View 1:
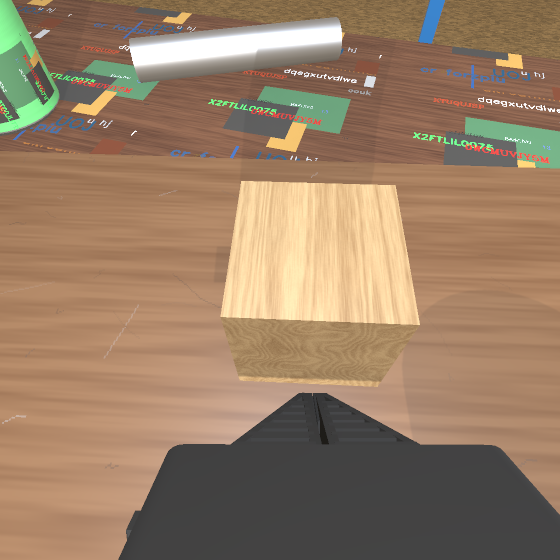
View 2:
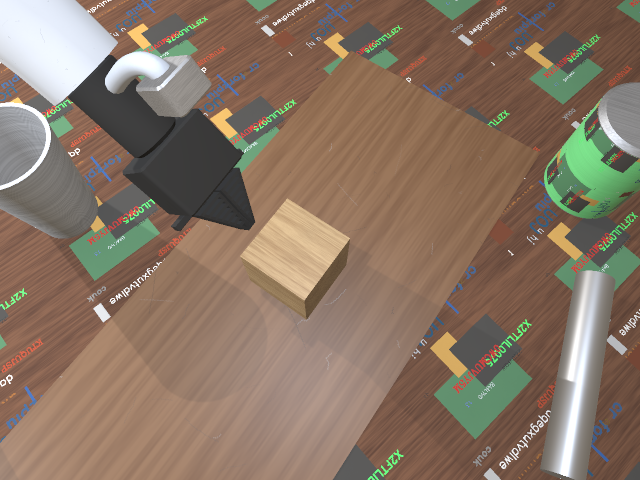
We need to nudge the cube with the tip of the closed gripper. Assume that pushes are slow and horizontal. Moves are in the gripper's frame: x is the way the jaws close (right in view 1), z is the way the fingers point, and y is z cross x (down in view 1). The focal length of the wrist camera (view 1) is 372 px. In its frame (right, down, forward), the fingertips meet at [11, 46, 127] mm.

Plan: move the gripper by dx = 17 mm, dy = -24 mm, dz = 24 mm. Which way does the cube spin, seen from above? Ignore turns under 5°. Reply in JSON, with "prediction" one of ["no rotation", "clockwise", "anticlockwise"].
{"prediction": "anticlockwise"}

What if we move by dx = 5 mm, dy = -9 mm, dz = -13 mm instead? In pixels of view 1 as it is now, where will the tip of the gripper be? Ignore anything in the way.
[331, 414]

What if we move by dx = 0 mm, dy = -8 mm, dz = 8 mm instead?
[310, 382]

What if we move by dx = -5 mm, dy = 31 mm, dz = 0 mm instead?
[297, 494]

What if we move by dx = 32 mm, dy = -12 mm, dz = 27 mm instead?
[385, 351]
